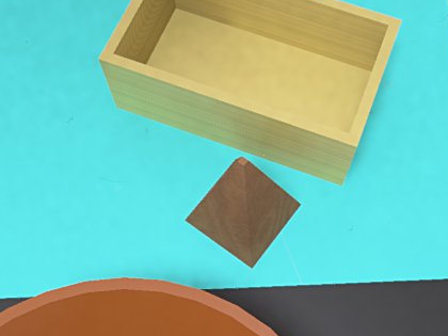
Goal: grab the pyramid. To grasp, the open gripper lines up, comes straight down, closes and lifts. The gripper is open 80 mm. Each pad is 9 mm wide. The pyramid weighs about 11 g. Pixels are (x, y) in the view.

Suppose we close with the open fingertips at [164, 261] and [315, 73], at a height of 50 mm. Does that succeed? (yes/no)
no
